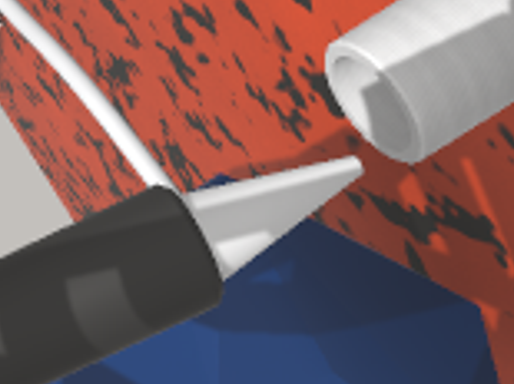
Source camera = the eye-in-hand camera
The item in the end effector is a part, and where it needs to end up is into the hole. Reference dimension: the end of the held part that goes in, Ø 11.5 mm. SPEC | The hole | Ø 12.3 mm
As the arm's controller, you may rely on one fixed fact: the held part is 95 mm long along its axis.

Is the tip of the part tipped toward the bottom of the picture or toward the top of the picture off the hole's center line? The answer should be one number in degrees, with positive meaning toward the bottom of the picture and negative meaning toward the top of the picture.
7
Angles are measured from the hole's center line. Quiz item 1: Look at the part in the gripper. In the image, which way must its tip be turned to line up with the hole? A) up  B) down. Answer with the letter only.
A
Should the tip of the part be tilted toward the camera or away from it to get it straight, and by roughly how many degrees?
Away from the camera, 2°
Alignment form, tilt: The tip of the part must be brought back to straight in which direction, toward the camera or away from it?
The tip must be brought back 2° away from the camera.
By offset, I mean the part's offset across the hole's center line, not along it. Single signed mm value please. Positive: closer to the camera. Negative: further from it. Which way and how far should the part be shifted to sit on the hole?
7.1
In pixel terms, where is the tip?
(357, 164)
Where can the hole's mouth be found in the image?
(370, 104)
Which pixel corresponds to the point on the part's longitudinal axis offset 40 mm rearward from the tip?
(37, 313)
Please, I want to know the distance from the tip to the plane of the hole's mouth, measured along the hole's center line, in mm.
2.5 mm
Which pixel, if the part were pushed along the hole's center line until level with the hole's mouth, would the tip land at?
(376, 152)
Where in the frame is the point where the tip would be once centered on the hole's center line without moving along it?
(351, 116)
